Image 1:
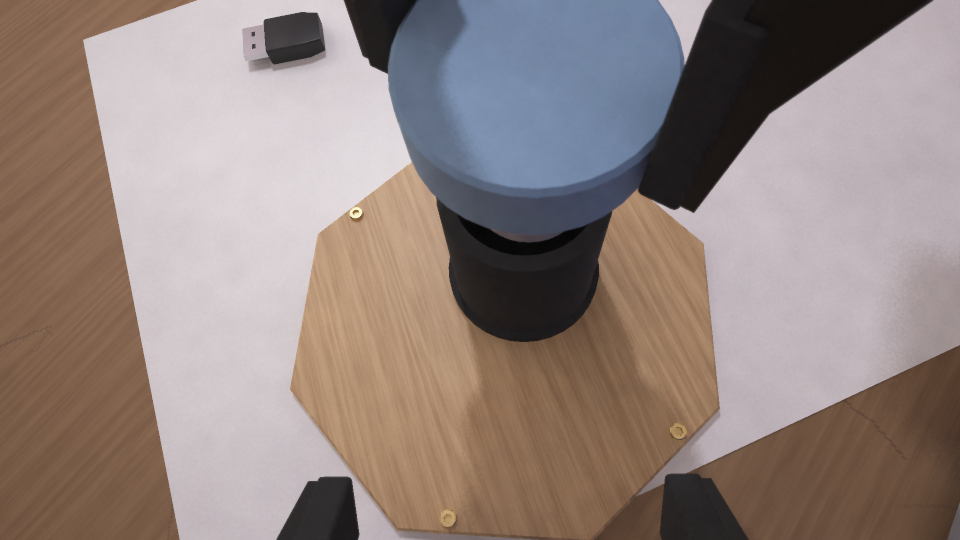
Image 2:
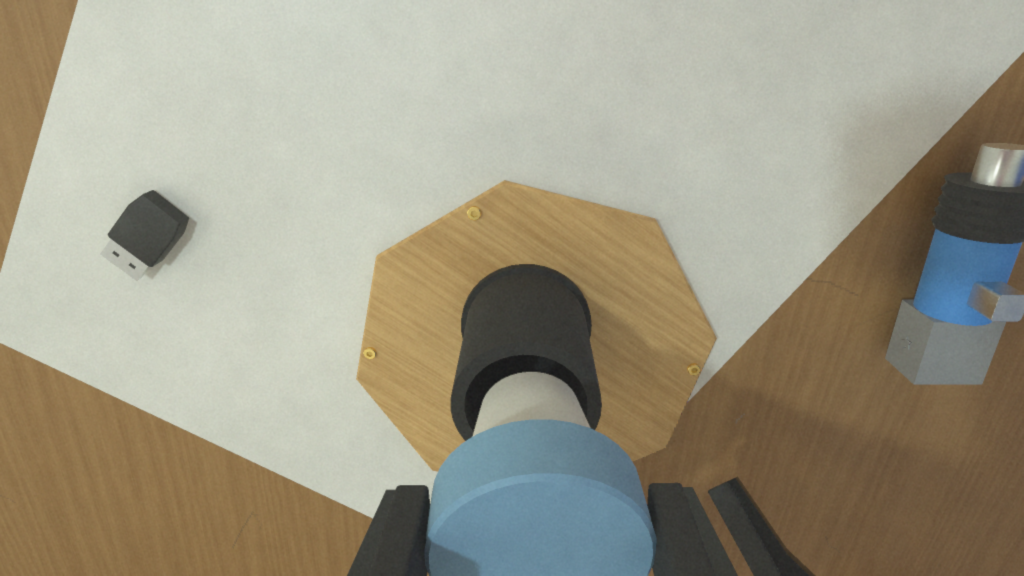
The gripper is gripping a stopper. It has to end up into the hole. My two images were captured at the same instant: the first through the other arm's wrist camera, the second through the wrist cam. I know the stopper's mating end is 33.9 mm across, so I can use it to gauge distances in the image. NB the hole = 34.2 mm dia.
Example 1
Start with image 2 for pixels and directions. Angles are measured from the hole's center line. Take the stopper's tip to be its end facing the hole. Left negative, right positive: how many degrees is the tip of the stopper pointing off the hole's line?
-3°
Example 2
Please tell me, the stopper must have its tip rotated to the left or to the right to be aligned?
To the right.
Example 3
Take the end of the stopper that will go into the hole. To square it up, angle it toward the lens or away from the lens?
Away from the lens
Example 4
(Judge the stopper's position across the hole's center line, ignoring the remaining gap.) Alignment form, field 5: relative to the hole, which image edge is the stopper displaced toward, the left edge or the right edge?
Right edge
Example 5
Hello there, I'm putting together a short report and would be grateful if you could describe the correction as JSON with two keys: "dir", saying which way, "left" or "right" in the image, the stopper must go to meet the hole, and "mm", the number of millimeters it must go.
{"dir": "left", "mm": 1.1}
